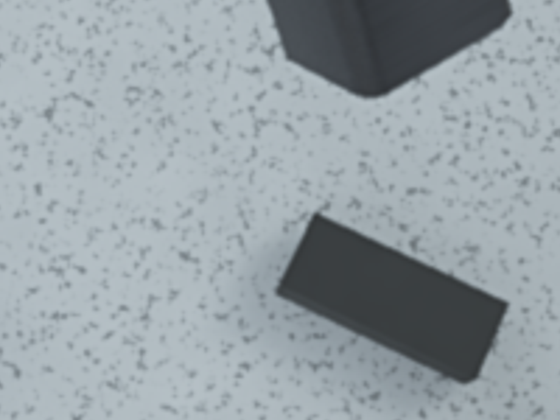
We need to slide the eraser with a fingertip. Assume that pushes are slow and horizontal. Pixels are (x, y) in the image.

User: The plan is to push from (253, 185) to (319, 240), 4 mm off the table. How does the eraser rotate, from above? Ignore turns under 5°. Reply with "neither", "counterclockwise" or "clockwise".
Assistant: neither
